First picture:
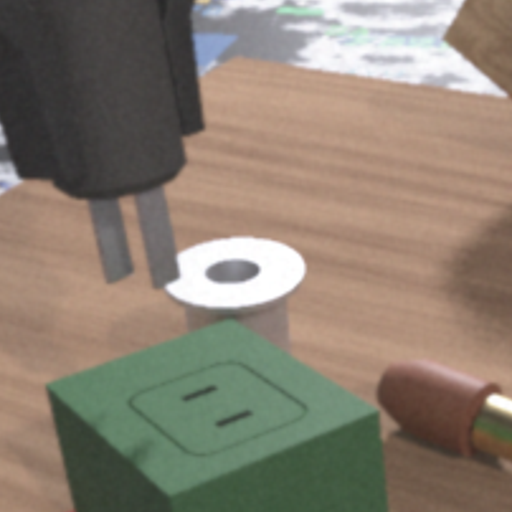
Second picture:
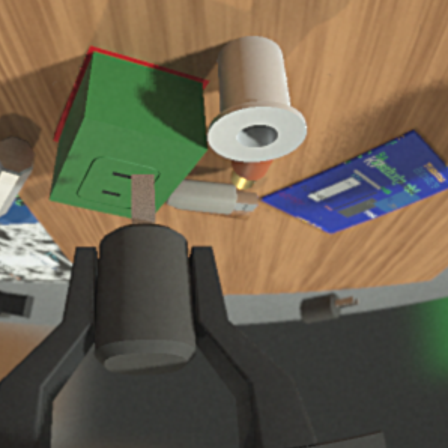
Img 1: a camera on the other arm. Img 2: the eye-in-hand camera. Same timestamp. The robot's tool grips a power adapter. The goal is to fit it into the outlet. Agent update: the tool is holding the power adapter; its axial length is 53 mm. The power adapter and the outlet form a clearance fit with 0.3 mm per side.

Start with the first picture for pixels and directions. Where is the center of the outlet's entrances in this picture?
(216, 405)
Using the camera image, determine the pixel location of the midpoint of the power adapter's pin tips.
(143, 282)
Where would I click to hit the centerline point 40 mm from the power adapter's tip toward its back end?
(97, 64)
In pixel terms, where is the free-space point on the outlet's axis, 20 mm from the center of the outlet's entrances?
(199, 302)
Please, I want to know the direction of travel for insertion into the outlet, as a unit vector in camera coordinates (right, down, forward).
[0.10, 0.87, 0.48]
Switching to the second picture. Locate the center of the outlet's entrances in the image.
(116, 184)
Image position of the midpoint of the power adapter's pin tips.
(142, 188)
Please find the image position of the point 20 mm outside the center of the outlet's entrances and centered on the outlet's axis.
(112, 235)
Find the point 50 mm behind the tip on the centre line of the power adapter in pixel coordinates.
(145, 352)
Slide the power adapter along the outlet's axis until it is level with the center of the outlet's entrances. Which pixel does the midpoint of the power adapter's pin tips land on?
(143, 145)
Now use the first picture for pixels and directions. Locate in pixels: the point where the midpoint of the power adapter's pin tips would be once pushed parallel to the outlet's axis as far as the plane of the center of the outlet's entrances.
(157, 358)
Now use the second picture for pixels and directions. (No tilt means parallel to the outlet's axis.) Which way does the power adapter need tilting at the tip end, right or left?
Right
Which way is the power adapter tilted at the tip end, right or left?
Left
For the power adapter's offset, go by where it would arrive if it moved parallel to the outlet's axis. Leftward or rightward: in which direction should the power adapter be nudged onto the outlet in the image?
Leftward
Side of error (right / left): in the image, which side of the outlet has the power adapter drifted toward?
Right
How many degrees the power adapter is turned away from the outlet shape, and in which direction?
20° counterclockwise
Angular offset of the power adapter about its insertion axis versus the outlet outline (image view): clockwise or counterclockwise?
counterclockwise
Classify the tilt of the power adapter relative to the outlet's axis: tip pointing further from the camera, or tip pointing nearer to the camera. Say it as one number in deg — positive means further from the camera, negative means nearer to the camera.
6
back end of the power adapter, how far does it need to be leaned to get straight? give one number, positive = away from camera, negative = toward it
+6°
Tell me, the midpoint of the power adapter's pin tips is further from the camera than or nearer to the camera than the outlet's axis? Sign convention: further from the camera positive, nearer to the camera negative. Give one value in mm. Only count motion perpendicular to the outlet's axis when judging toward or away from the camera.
-23.4
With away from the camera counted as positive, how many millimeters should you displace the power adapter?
23.4 mm
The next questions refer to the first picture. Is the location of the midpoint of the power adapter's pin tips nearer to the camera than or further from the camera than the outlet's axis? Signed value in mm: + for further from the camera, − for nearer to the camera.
23.2
